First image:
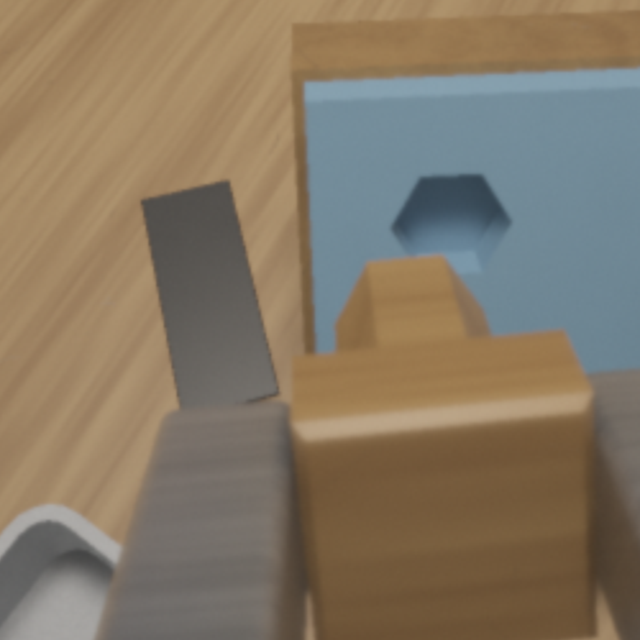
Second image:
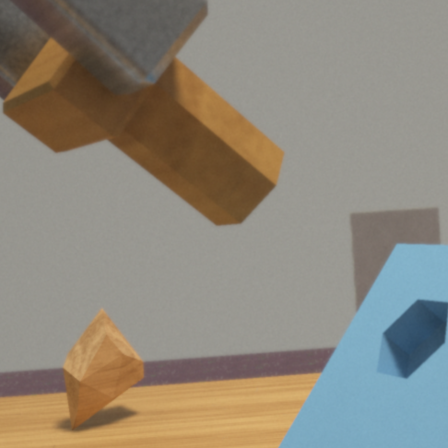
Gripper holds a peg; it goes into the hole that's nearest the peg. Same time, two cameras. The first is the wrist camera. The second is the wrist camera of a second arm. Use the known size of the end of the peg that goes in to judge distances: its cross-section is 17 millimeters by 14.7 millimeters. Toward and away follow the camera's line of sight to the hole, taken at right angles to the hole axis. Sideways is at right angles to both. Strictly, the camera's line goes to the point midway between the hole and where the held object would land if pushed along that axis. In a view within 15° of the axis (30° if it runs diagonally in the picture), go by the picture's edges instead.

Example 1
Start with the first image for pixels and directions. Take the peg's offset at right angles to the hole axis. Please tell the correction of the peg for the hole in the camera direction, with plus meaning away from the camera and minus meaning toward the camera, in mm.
+7.1 mm
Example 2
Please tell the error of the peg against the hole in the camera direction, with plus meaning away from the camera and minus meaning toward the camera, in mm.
-7.1 mm
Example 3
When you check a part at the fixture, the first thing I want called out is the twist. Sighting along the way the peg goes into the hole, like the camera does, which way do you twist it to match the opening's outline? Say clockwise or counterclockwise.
clockwise
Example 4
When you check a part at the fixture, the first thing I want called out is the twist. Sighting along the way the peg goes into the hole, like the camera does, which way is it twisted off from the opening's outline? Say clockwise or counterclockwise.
counterclockwise
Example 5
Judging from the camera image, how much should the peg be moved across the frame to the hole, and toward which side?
8.2 mm toward the right
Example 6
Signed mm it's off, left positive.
8.2 mm
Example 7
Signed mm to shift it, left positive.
-8.2 mm
